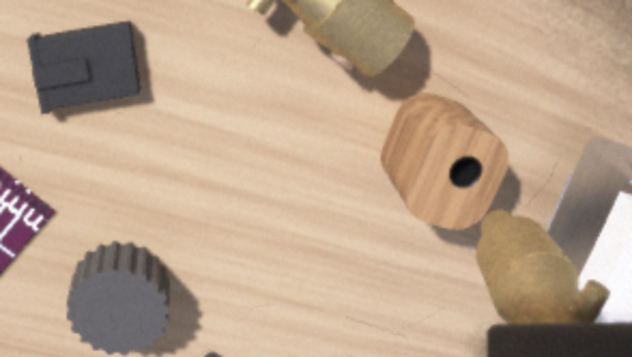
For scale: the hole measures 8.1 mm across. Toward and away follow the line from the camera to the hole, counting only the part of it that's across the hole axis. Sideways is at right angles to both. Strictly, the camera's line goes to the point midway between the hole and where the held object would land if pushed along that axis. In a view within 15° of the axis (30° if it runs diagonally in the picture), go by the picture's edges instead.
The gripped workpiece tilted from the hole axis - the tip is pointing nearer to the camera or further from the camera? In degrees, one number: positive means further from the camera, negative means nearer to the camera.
4.8

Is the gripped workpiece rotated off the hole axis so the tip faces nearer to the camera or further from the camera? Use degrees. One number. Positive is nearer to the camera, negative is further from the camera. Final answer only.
-4.8

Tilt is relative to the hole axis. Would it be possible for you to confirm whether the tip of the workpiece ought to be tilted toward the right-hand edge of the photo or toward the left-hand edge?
It ought to be tilted toward the left-hand edge.

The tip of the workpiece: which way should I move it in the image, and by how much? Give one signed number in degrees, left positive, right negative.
3.8°

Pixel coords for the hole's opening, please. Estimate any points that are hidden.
(465, 172)

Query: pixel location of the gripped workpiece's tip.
(497, 225)

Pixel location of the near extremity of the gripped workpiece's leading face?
(487, 213)

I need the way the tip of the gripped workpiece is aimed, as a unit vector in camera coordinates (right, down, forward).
[-0.11, -0.55, 0.83]

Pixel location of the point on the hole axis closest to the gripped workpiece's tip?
(503, 217)

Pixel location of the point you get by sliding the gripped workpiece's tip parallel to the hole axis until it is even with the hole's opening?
(460, 179)
